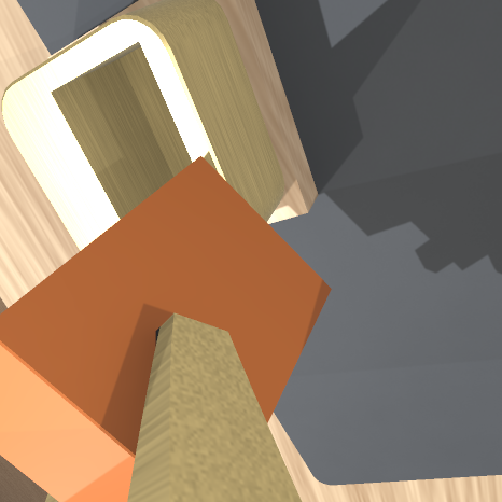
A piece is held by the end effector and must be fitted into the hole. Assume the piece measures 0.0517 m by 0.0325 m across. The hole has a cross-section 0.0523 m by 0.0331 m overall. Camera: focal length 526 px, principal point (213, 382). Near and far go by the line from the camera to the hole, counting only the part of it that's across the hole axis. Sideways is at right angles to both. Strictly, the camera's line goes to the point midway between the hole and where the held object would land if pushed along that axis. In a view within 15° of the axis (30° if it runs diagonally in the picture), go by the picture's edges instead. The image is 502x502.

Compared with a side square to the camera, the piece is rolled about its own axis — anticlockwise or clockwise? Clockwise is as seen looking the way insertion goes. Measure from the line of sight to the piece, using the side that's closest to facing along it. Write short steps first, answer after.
Across its leading end, its midline runs from (170, 195) to (293, 316)
Square to the camera, that would run from (166, 201) to (299, 312)
So it's rolled about 6° clockwise
So: clockwise
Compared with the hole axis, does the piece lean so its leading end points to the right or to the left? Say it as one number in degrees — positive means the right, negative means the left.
2
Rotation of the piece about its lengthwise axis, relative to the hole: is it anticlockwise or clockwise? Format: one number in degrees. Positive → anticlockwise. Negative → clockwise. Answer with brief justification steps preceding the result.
Across its leading end, its midline runs from (170, 195) to (293, 316)
Matched to the hole, that would run from (199, 174) to (263, 329)
So it's rolled about 27° anticlockwise
So: 27
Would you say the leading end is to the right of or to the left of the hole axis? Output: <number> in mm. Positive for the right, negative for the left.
38.8
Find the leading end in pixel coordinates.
(234, 258)
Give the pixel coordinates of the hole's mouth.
(138, 162)
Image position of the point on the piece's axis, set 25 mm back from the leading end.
(200, 300)
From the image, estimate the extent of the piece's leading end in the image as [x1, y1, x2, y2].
[144, 154, 331, 341]
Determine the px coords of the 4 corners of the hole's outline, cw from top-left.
(50, 92), (138, 41), (222, 229), (138, 253)
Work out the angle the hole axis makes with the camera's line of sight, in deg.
36
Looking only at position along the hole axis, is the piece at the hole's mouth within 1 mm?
no
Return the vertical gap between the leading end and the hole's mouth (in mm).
4.3
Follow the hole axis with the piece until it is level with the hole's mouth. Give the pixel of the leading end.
(238, 251)
